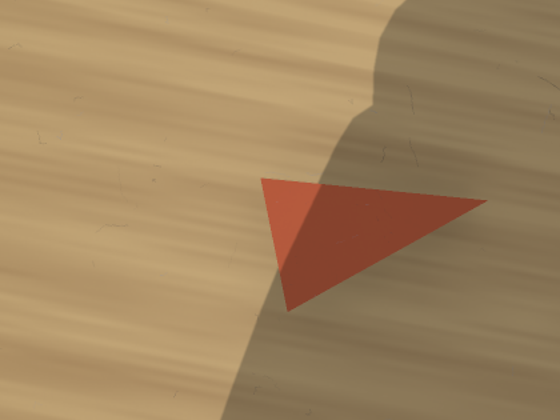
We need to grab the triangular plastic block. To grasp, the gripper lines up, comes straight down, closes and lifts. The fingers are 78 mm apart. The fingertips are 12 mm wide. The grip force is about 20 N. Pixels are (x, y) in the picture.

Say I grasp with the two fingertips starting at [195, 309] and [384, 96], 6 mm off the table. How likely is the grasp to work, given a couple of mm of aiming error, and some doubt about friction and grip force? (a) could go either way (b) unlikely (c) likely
a
